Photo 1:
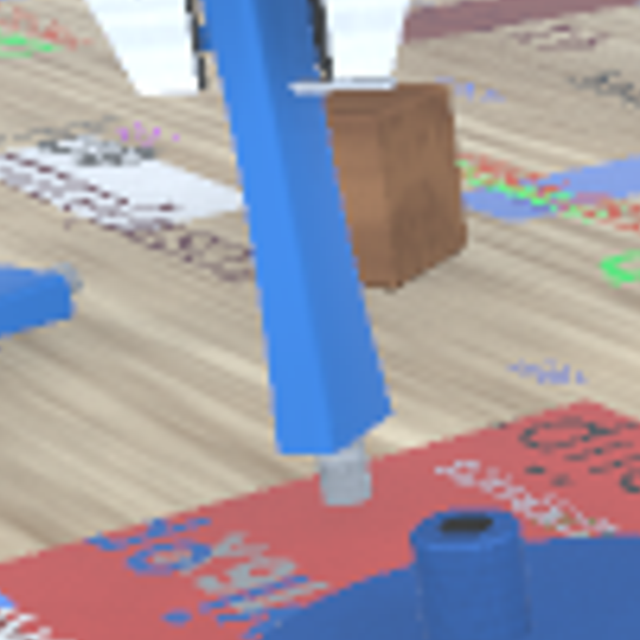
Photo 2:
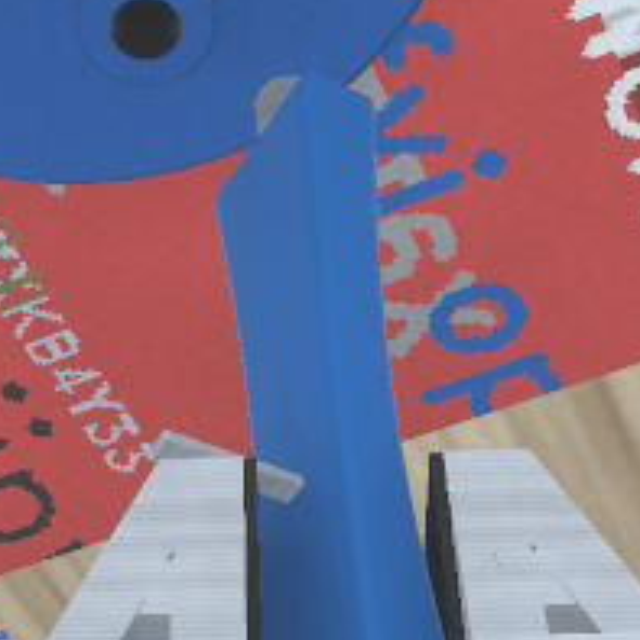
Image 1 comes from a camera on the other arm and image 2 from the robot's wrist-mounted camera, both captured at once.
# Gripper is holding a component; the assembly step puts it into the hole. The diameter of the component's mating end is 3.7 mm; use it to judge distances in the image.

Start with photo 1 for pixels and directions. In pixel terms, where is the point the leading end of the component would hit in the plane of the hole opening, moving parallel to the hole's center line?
(352, 522)
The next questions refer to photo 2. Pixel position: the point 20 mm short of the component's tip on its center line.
(312, 334)
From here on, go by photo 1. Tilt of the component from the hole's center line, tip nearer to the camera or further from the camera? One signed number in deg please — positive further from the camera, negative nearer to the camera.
-3
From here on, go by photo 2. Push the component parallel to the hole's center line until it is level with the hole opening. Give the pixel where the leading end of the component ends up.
(285, 81)
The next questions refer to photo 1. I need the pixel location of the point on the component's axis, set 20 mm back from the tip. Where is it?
(301, 244)
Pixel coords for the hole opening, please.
(465, 525)
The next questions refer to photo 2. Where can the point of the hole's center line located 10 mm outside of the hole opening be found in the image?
(142, 127)
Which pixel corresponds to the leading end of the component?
(286, 100)
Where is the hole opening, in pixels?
(145, 28)
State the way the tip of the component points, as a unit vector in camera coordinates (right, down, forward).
[-0.01, -0.76, 0.65]
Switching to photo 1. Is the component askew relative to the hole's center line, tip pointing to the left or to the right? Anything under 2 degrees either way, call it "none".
Right
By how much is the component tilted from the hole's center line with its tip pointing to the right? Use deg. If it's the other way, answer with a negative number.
2
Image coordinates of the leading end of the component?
(348, 498)
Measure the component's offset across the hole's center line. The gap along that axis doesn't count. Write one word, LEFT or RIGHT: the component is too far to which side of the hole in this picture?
LEFT
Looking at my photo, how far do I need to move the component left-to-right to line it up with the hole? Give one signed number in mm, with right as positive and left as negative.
+8 mm
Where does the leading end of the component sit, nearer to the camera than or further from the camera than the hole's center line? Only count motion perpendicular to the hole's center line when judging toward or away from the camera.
Further
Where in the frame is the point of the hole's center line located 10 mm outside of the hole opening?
(450, 403)
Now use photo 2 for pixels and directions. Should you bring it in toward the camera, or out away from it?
In toward the camera
